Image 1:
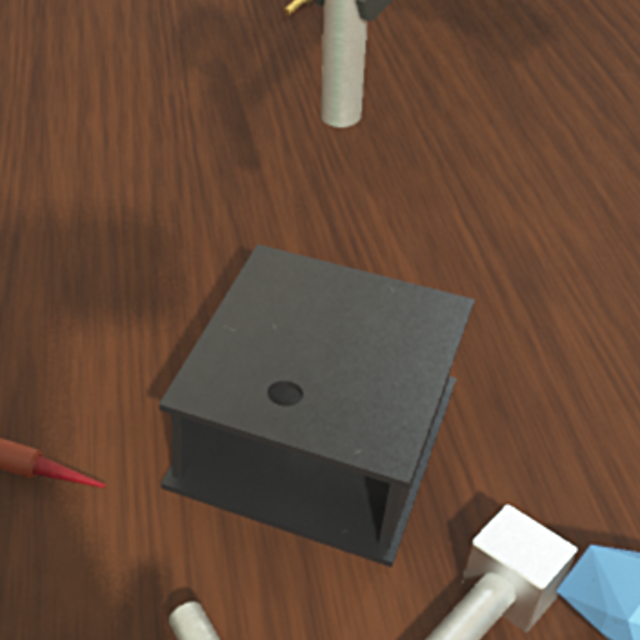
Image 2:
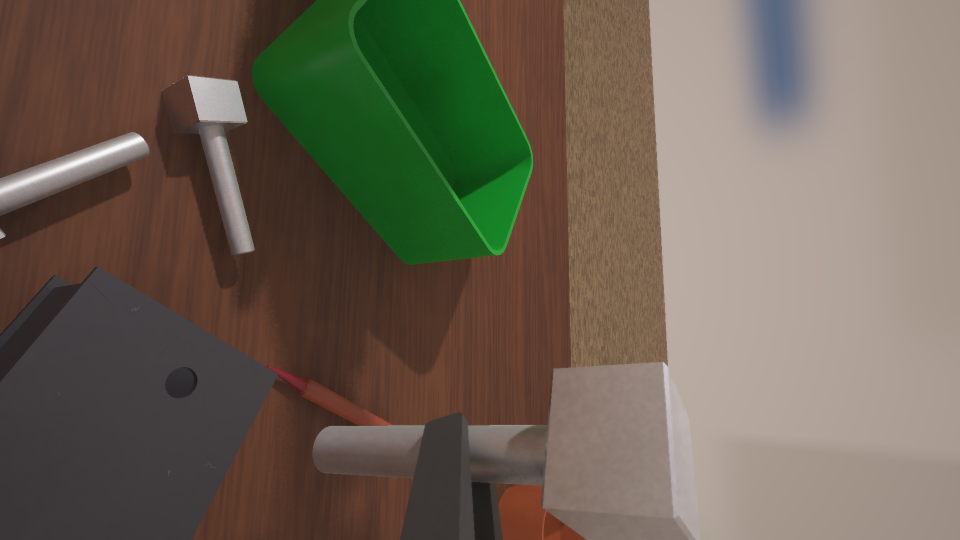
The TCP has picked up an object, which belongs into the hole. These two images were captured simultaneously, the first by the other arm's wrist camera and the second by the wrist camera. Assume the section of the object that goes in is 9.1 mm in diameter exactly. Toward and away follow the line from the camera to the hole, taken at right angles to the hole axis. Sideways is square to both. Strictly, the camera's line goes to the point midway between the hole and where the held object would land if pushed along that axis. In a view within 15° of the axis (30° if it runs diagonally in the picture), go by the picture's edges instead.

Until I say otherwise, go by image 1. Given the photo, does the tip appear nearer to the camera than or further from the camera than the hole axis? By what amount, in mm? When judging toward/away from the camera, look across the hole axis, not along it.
further, 10.9 mm

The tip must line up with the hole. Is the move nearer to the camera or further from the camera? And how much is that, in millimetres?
nearer, 10.9 mm

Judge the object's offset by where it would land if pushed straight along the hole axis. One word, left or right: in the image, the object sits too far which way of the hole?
right

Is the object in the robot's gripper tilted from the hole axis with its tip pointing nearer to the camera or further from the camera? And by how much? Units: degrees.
further, 6°
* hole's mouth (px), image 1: [285, 393]
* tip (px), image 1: [340, 116]
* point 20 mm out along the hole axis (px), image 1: [289, 338]
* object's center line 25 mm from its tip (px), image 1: [345, 20]
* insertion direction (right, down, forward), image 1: [0.02, 0.75, 0.66]
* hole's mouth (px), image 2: [181, 382]
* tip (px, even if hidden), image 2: [327, 449]
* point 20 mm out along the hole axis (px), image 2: [216, 386]
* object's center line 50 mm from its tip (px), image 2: [561, 455]
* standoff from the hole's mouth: 80.0 mm
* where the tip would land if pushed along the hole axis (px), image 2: [145, 415]
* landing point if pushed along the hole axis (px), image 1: [313, 368]

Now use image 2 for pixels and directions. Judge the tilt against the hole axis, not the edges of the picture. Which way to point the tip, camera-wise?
Away from the camera.

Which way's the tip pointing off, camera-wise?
Toward the camera.
